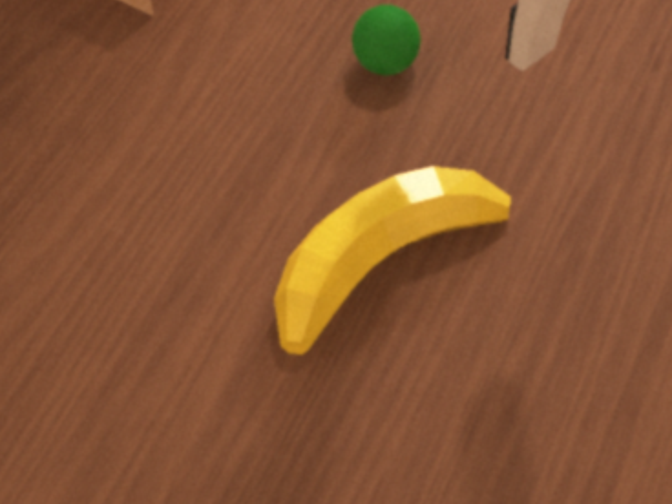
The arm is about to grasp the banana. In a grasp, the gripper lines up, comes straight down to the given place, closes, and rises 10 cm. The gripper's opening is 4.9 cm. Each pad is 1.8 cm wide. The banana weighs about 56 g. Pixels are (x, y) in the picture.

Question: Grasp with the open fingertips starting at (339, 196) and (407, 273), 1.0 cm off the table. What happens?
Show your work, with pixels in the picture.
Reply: Way in: clear.
The fingers overlap it by 1.7 cm from their tips.
Width at the pads: 3.2 cm
Once gripped, the pads press on it head-on.
Weight: about 56 g
Center of mass: (378, 235), 0.5 cm horizontally from the middle of where it's gripped
The pads can hold that.
Answer: It's held firmly, and lifts cleanly.
